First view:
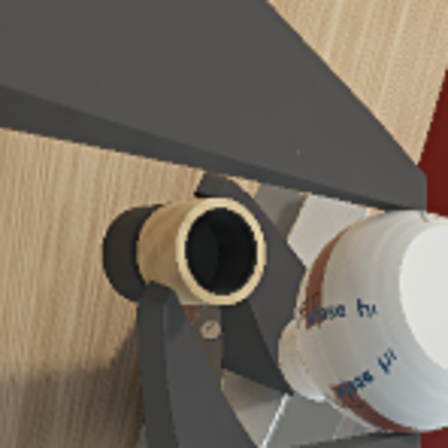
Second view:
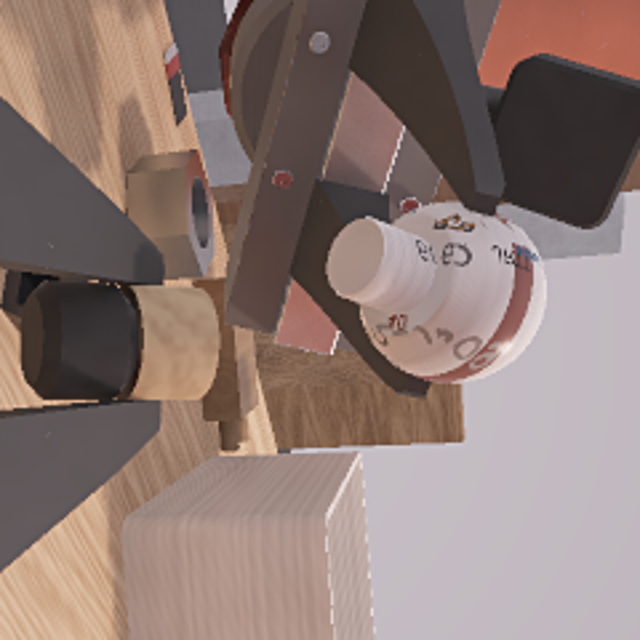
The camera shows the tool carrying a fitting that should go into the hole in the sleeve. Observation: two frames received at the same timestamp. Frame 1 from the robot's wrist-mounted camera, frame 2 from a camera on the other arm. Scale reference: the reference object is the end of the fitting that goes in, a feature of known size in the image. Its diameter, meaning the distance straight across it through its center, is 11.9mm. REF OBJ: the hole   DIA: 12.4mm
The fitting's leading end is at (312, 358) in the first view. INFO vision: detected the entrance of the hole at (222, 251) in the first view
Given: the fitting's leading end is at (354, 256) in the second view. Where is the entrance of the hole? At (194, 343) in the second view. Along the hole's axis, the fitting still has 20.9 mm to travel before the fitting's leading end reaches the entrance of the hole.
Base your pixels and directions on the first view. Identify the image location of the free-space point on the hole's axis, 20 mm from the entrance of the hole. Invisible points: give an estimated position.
(305, 247)

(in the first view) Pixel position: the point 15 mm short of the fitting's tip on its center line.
(380, 332)

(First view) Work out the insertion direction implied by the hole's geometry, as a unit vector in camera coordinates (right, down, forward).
[-0.68, -0.03, 0.73]

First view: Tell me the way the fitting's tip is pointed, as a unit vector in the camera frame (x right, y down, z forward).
[-0.63, 0.23, 0.74]

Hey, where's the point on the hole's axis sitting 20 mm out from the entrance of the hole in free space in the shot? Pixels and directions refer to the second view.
(316, 346)

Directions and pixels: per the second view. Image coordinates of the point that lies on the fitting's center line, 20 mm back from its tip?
(449, 292)

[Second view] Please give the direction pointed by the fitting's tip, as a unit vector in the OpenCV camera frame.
[-0.83, -0.23, -0.51]

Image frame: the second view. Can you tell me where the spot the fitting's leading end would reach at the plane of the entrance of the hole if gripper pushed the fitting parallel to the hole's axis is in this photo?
(222, 248)

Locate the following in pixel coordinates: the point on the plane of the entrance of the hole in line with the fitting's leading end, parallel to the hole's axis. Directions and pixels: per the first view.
(225, 353)

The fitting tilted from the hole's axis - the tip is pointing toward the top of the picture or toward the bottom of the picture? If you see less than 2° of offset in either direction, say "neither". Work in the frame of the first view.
down

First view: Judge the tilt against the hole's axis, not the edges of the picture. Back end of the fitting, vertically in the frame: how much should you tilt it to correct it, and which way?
15°, down

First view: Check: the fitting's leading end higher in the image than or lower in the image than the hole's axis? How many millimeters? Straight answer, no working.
15.2 mm lower

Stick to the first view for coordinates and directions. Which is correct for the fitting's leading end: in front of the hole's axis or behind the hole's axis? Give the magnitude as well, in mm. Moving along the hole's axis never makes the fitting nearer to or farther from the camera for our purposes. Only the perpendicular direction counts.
0.6 mm behind

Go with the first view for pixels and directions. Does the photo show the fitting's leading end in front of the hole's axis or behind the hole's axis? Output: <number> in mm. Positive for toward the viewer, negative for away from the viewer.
-0.6

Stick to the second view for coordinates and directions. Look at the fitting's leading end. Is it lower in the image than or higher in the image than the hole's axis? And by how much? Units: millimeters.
13.3 mm higher

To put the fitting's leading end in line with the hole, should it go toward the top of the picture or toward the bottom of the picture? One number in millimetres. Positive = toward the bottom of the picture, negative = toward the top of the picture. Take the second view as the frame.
13.3

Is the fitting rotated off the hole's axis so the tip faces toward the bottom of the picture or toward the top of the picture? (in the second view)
up

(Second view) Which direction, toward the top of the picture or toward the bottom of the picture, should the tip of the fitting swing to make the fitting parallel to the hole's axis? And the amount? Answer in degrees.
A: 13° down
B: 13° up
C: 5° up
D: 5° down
A
